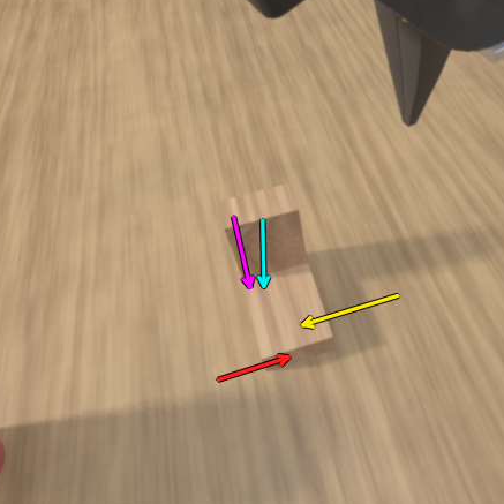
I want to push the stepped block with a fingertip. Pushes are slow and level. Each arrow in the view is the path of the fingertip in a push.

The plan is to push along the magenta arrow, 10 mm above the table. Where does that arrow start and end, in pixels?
From (233, 217) to (249, 287)

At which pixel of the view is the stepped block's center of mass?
(275, 270)

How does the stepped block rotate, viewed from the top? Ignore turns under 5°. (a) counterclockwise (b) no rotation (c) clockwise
a
